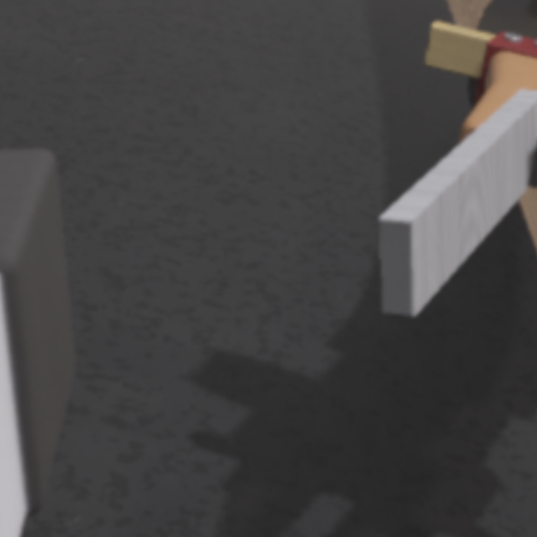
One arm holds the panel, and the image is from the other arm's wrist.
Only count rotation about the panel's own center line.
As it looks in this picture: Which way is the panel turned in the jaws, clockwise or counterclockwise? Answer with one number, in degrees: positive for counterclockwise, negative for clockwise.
11
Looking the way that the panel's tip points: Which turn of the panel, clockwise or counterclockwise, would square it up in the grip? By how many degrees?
11 deg counterclockwise
